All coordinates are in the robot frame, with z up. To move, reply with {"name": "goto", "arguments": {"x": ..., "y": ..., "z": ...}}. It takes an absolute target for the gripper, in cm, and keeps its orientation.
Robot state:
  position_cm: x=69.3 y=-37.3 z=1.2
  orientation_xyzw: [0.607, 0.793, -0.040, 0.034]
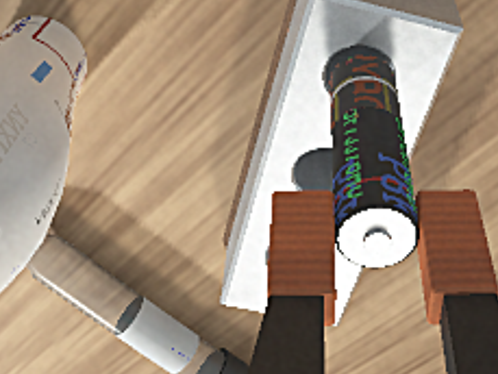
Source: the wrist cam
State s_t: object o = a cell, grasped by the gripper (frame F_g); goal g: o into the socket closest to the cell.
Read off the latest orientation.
[0.607, 0.793, -0.040, 0.034]
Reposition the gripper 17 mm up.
{"name": "goto", "arguments": {"x": 69.3, "y": -37.3, "z": 2.9}}
